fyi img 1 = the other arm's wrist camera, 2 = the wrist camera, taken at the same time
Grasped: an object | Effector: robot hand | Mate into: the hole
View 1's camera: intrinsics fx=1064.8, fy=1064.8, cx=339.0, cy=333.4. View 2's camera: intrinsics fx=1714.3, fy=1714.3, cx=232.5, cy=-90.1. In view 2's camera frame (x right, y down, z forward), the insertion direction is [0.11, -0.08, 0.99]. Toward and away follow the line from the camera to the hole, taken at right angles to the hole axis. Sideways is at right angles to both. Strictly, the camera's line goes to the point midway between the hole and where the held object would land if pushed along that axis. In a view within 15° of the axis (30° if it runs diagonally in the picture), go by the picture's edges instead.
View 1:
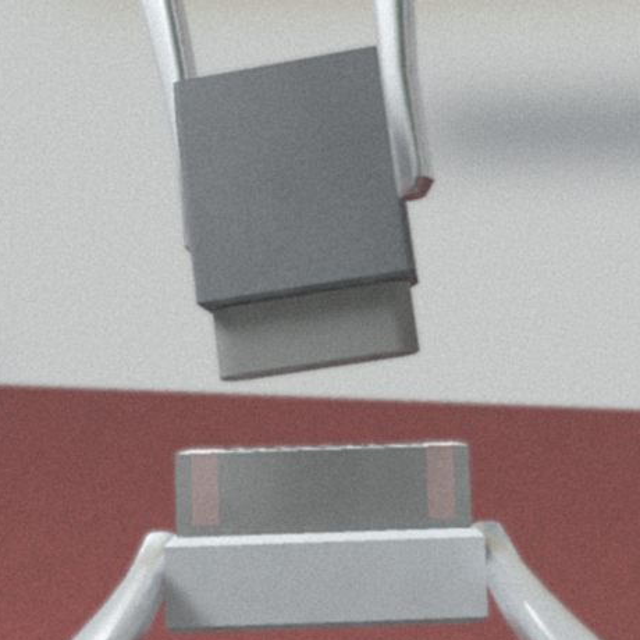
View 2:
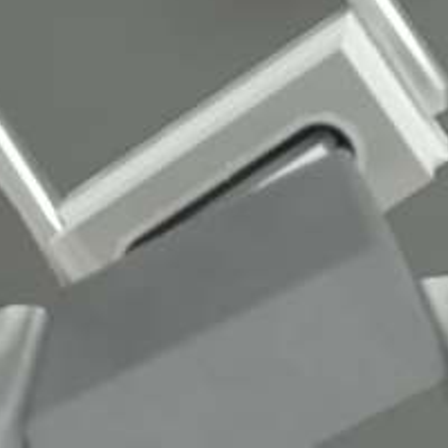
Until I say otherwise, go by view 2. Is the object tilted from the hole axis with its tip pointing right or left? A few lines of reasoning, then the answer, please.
Tip at (226, 241)
30 mm back along its center line: (232, 337)
If it were straight, that would be at (188, 333)
The difference has a component of 42.2 px right
At about 11.55 px/mm, that's 42.2 / 11.55 = 3.7 mm
Its back end leans asin(3.7 / 30) = 7° that way, so its tip points left
So: left

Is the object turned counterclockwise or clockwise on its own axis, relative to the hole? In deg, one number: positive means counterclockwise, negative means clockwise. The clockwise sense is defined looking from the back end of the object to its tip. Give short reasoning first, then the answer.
Across its tip, its midline runs from (101, 304) to (351, 177)
Matched to the hole, that would run from (111, 321) to (341, 161)
So it's rolled about 8° clockwise
So: -8

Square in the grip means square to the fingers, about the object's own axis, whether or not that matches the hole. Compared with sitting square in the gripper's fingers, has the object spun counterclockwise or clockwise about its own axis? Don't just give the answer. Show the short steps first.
Across its tip, its midline runs from (101, 304) to (351, 177)
Square in the fingers, that would run from (85, 250) to (366, 232)
So it's rolled about 24° counterclockwise
So: counterclockwise

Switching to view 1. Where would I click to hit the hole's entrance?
(321, 447)

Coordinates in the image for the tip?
(319, 366)

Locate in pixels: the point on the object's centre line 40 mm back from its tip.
(285, 108)

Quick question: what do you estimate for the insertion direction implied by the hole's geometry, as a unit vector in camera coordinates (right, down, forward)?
[0.03, 1.00, -0.08]

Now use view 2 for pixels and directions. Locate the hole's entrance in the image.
(237, 212)

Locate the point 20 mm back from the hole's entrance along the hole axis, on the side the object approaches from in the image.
(216, 263)

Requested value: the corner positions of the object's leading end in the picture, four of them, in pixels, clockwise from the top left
(84, 274), (335, 147), (367, 208), (117, 335)

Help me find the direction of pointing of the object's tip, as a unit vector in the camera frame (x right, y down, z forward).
[-0.02, -0.09, 1.00]

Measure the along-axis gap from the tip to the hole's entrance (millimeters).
11.8 mm

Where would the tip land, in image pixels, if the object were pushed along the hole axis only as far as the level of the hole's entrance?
(237, 213)

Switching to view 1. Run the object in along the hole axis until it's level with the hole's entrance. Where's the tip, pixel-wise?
(322, 447)
